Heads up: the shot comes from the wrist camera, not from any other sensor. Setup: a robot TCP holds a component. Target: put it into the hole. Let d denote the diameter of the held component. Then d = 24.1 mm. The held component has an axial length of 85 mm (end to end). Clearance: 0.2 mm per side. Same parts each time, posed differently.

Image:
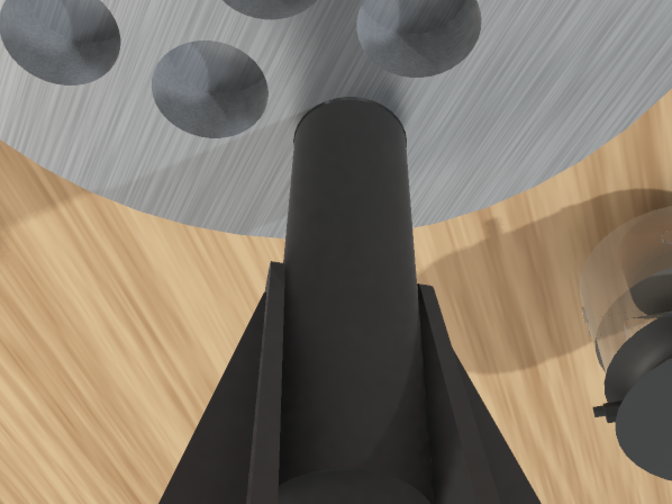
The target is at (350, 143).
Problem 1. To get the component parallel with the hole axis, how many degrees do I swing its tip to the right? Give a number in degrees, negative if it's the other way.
0
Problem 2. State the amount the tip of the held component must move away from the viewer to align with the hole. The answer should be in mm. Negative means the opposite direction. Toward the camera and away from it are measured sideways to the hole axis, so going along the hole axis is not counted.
0

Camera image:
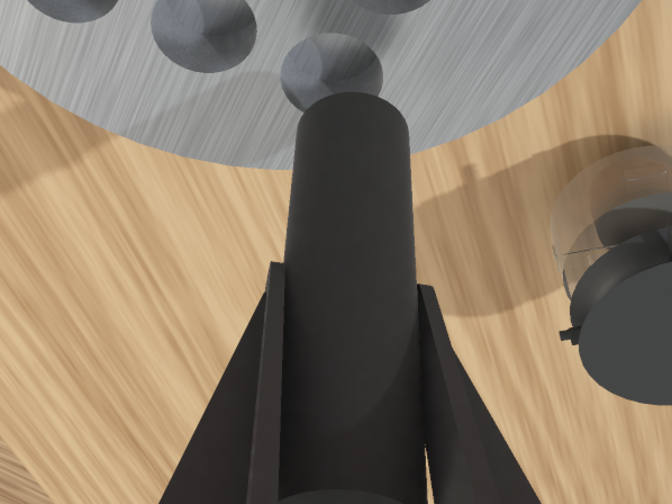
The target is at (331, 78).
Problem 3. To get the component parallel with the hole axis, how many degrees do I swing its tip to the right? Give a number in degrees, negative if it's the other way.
-1
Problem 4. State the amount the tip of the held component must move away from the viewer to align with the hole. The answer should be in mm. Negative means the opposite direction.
1

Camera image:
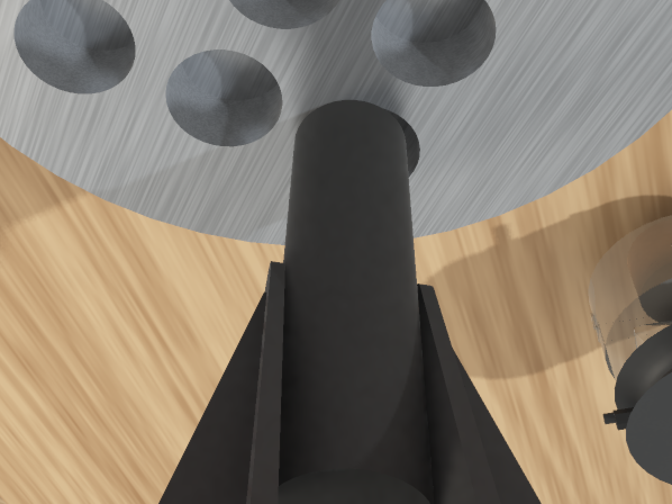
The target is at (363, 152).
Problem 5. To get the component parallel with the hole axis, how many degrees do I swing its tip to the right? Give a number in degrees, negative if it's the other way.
0
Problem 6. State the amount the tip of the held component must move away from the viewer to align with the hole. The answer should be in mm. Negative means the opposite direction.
2

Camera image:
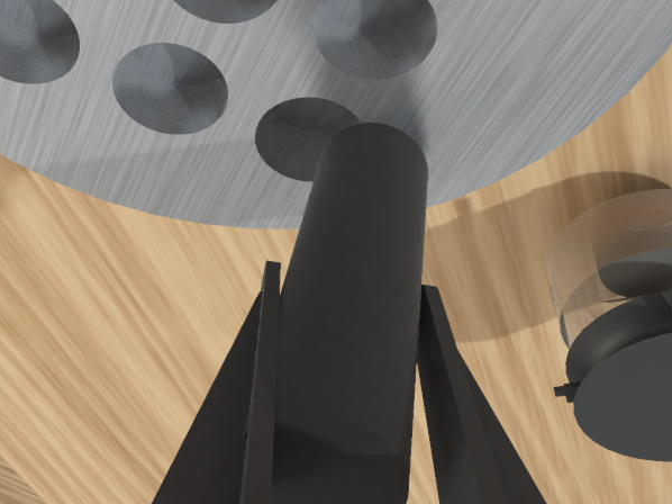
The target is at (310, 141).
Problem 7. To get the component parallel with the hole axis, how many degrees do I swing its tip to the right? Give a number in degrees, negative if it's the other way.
-6
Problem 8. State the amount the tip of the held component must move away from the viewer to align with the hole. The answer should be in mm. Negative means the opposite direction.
-5

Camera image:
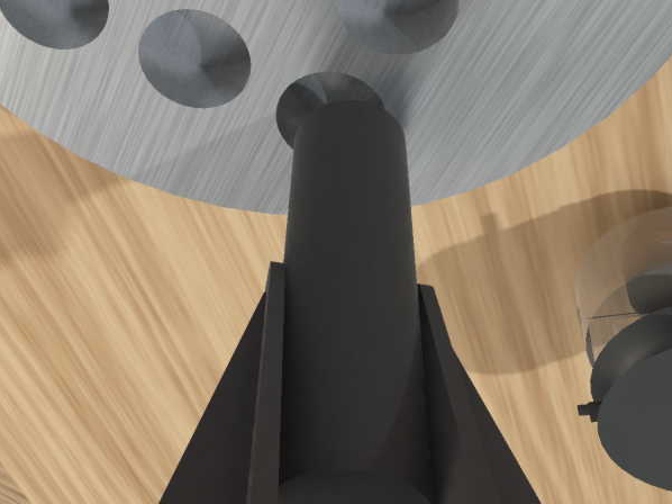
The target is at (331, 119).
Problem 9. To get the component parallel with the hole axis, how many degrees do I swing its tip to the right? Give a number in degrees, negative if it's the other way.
5
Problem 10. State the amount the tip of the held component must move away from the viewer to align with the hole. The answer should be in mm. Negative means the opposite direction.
-3

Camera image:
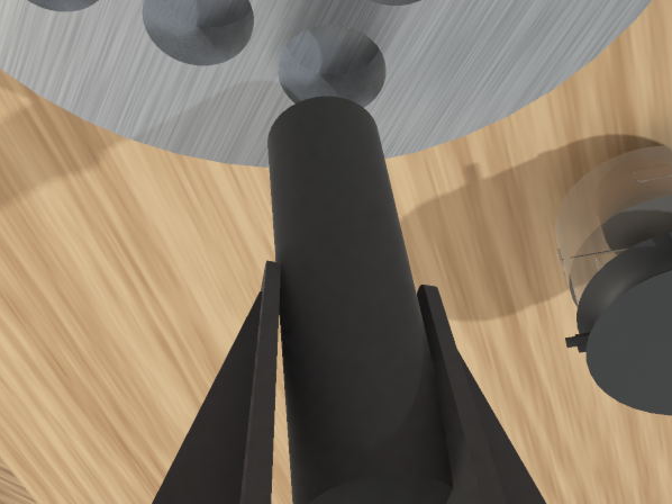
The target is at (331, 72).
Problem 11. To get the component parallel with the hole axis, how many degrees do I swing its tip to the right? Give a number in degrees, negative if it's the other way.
7
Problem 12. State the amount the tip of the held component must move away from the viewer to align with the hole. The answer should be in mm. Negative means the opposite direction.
-7

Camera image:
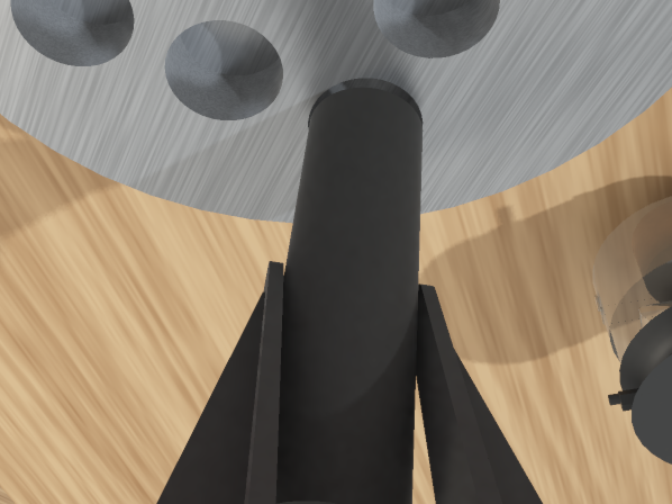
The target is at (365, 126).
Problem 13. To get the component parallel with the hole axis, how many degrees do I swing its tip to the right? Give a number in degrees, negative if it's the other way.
-5
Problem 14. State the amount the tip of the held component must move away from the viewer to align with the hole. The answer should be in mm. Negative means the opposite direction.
0

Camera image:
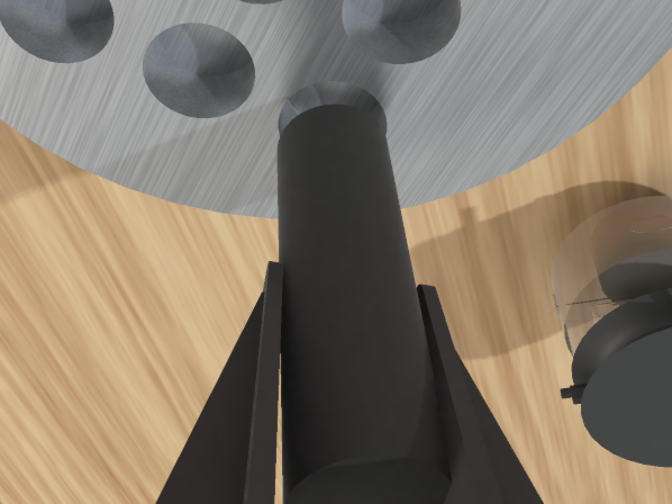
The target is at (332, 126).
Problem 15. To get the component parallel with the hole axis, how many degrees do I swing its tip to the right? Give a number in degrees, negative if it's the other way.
5
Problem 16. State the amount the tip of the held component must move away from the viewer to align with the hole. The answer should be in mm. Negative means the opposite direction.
0
